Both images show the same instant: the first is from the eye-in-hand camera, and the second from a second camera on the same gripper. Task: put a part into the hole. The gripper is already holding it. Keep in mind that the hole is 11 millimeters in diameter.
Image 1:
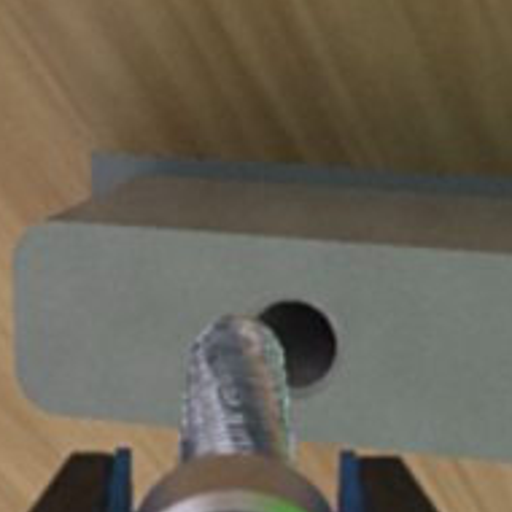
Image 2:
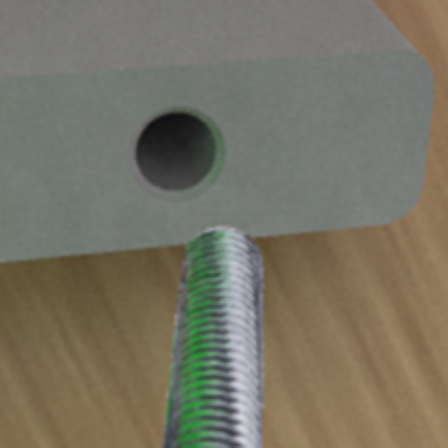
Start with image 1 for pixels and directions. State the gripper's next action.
Swing the part's rear end 13° left, pivoting on its leading end. Shift the part 1.7 mm right and 4.1 mm down in the image. Then push it straight in.
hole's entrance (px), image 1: (290, 347)
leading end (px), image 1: (236, 359)
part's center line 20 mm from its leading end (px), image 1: (235, 420)
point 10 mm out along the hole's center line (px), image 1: (273, 369)
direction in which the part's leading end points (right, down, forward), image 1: [0.02, -0.40, 0.92]
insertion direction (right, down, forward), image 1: [0.24, -0.38, 0.89]
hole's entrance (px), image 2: (177, 155)
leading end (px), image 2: (222, 261)
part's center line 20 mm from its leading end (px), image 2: (217, 352)
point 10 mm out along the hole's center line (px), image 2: (190, 189)
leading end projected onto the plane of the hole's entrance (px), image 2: (191, 183)
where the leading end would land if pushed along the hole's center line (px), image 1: (277, 312)
